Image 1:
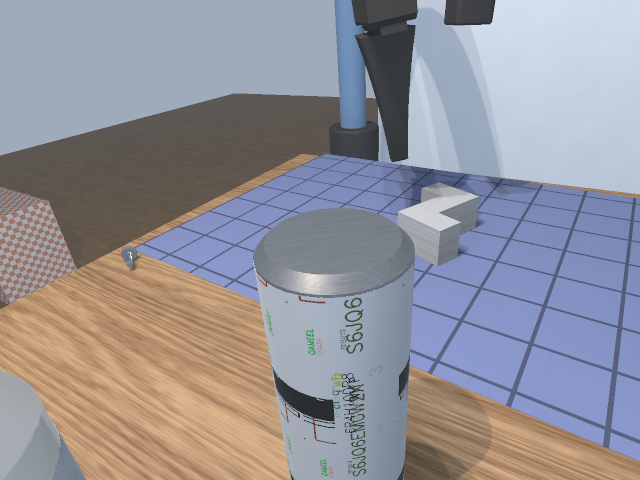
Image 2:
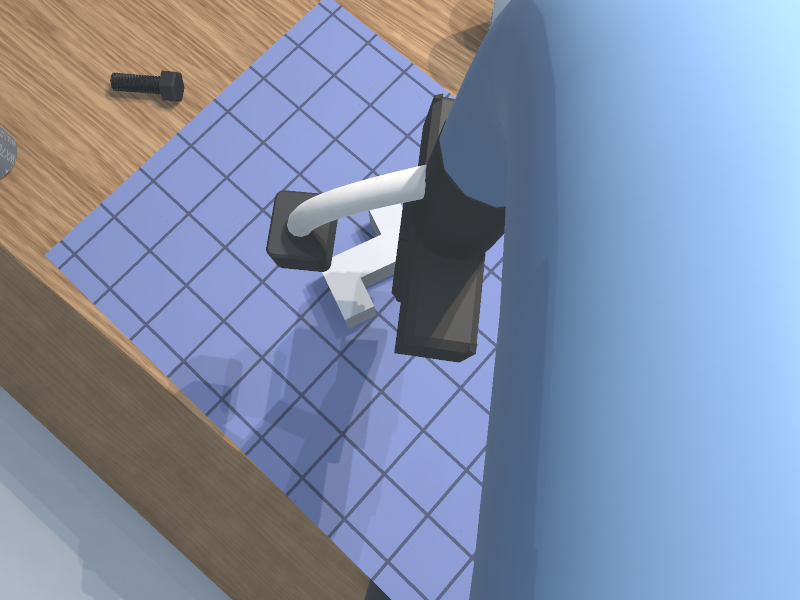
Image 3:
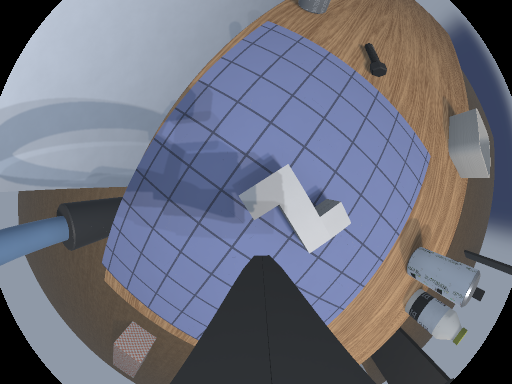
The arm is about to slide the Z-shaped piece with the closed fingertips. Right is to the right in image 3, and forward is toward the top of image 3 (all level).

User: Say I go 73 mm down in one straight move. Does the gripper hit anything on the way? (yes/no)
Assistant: yes
